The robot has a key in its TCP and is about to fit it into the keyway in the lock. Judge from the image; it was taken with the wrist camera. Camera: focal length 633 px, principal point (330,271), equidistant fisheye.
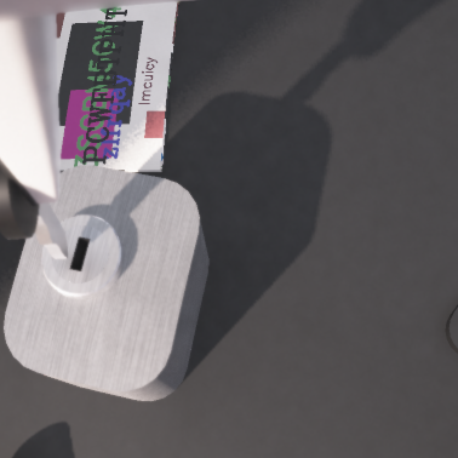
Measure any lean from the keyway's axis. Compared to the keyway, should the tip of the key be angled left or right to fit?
Right.
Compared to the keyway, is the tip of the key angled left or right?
Left.
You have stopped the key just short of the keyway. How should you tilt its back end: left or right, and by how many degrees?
Left, 2.4°
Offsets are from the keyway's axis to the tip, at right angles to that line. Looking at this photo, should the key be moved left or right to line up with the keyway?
It should be moved right.
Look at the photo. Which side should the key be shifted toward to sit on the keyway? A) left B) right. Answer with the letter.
B
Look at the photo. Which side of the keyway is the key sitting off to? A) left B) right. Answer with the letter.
A
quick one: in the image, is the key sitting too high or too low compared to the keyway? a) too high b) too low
b
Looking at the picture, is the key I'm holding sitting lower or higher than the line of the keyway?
lower
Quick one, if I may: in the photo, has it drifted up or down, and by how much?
Down, 1.3 mm
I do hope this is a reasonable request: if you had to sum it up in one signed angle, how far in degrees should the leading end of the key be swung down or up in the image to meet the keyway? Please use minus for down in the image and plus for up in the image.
+4.1°
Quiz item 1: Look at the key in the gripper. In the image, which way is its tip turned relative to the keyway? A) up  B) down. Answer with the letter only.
B
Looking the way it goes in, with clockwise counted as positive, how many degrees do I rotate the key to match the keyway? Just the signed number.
+15.9
